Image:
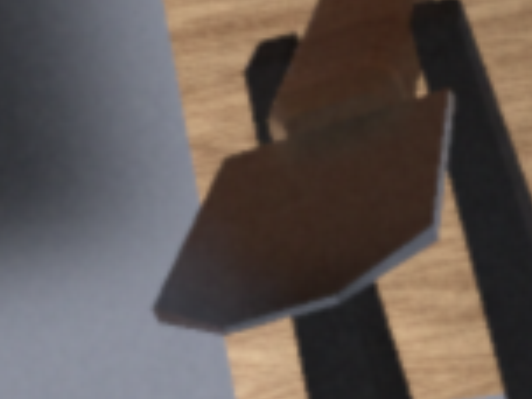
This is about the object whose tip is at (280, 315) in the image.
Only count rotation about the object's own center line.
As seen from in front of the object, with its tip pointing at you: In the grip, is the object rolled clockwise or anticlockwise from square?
Anticlockwise
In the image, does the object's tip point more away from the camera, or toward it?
Toward
